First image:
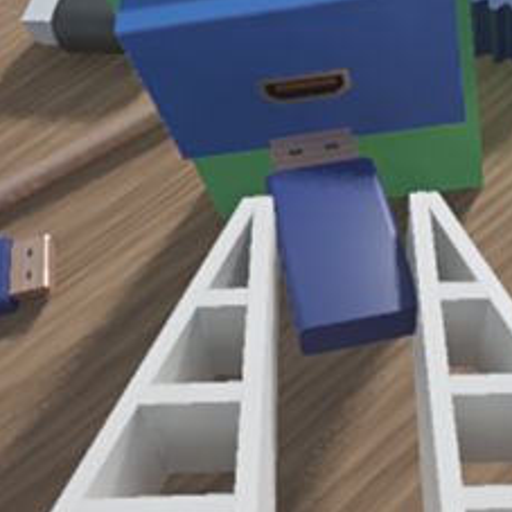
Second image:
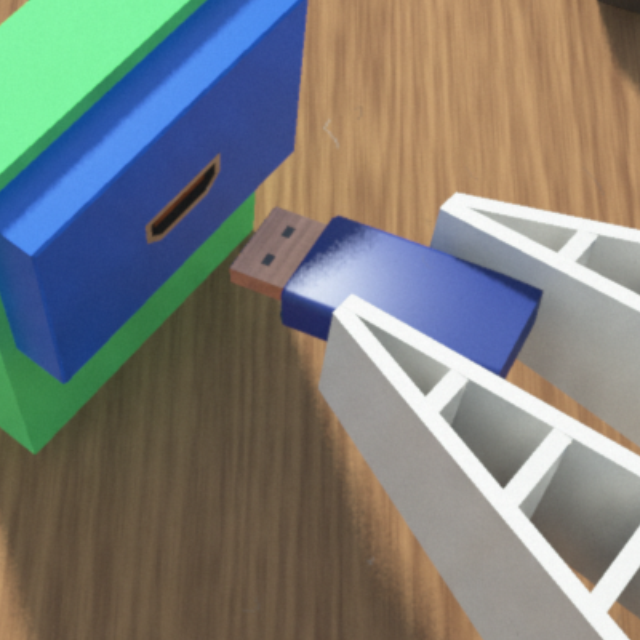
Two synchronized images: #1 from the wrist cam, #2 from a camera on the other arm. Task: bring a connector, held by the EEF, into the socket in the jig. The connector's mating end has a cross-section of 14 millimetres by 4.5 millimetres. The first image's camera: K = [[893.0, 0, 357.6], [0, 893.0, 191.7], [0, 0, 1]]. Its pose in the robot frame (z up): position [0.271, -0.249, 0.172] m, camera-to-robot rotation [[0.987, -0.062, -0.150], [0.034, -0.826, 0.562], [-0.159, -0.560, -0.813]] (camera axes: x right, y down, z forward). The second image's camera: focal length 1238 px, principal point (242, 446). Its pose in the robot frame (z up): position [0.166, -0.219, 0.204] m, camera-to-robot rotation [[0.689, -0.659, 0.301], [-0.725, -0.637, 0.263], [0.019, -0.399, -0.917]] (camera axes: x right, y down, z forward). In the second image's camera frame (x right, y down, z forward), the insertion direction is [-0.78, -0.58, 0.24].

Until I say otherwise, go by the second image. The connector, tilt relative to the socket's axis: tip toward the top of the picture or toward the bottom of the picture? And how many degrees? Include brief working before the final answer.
Tip at (251, 247)
30 mm back along its center line: (444, 319)
If it were straight, that would be at (420, 365)
The difference has a component of 51.9 px toward the top of the picture
At about 7.34 px/mm, that's 51.9 / 7.34 = 7.1 mm
Its back end leans asin(7.1 / 30) = 14° that way, so its tip points toward the bottom of the picture
=> down, 14°
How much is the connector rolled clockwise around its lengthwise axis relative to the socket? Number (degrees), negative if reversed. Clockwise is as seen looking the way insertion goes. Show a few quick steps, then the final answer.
Across its tip, its midline runs from (228, 278) to (274, 217)
Matched to the socket, that would run from (229, 283) to (273, 211)
So it's rolled about 9° clockwise
=> 9
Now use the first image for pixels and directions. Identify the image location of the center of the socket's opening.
(305, 87)
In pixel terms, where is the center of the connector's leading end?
(310, 142)
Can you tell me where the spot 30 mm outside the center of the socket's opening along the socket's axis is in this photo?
(307, 227)
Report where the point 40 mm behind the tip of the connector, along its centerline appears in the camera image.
(360, 328)
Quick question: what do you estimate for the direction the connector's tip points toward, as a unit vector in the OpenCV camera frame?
[-0.22, -0.70, 0.68]
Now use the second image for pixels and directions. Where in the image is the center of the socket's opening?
(183, 202)
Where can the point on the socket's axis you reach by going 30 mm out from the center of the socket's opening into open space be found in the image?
(346, 317)
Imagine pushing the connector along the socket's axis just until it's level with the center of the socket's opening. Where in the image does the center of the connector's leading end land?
(186, 201)
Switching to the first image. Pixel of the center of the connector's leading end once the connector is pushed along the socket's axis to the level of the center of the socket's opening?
(309, 88)
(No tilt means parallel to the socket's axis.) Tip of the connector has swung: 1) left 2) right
1
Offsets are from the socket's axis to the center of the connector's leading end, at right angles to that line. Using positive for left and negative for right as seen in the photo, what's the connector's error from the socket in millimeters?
-0.7 mm
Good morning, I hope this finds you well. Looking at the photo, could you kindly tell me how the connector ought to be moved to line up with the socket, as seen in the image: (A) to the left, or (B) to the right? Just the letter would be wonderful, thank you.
A
